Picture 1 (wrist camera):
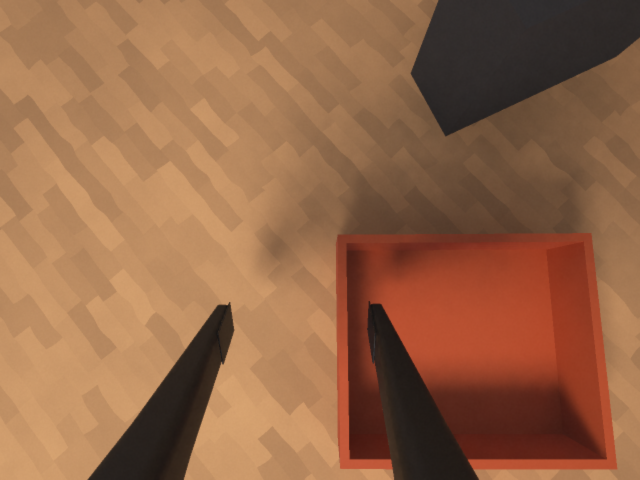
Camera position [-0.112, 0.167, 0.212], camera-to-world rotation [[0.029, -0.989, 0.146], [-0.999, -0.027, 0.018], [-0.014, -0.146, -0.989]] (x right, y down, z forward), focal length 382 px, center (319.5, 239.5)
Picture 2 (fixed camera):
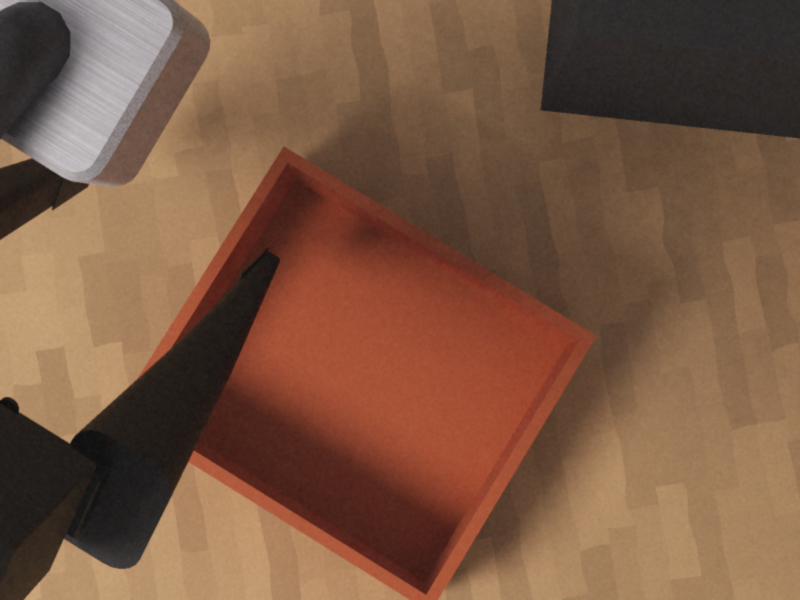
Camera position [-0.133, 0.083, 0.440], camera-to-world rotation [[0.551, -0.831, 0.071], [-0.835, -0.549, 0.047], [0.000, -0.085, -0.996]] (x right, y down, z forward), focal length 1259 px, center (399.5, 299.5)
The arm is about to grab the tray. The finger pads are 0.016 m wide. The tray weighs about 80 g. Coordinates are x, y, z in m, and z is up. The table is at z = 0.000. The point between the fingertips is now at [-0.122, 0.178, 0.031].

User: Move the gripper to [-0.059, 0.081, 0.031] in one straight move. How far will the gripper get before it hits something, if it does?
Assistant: About 0.058 m

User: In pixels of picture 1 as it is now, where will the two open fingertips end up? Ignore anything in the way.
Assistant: [440, 190] and [571, 189]

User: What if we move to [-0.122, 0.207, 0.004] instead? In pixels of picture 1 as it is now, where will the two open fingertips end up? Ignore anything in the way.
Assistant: [192, 312] and [308, 311]
